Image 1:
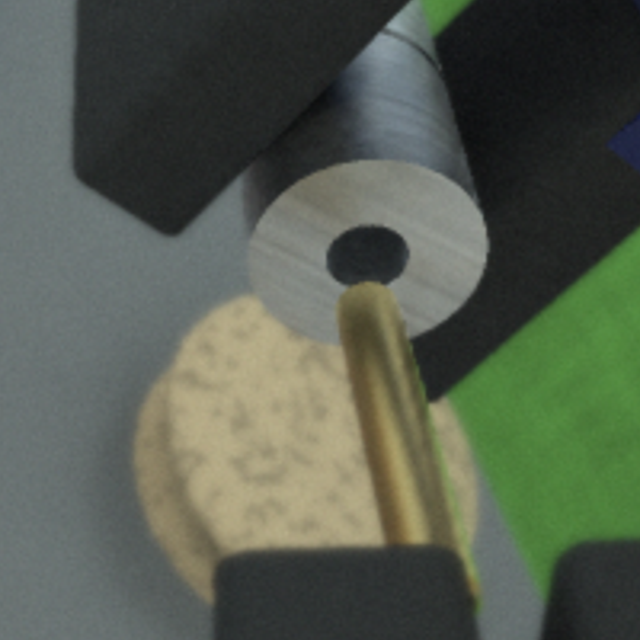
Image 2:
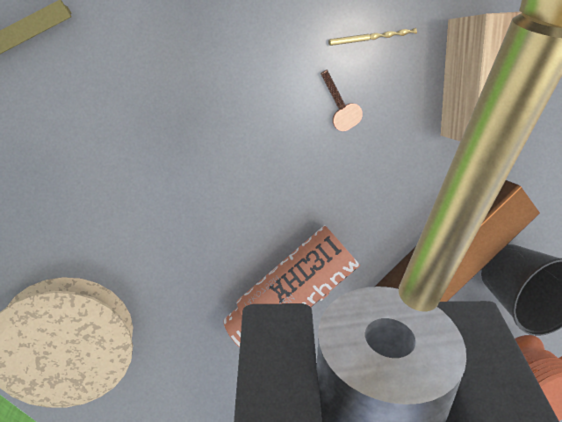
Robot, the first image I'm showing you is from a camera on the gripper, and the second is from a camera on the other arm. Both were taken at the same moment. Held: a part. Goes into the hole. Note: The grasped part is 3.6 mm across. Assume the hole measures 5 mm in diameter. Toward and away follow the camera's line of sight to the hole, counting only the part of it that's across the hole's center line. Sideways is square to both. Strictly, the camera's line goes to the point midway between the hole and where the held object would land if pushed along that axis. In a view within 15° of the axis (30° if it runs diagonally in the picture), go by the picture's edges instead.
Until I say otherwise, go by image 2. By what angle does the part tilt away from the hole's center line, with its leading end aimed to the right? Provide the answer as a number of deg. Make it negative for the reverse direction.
-8

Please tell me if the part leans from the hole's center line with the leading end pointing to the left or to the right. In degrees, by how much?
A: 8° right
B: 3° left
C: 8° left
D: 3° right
C

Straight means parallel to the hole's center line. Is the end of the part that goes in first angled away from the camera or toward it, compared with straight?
away
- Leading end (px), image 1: (366, 306)
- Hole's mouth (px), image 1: (367, 257)
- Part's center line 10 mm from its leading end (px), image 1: (392, 411)
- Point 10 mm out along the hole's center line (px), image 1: (388, 373)
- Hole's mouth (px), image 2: (390, 337)
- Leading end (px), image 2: (417, 297)
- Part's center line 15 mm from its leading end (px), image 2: (482, 161)
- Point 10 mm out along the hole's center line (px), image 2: (404, 260)
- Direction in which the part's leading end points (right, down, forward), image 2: [-0.08, 0.75, 0.66]
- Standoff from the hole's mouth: 6 mm
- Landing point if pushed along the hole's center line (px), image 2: (407, 341)
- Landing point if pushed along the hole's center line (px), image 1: (354, 239)
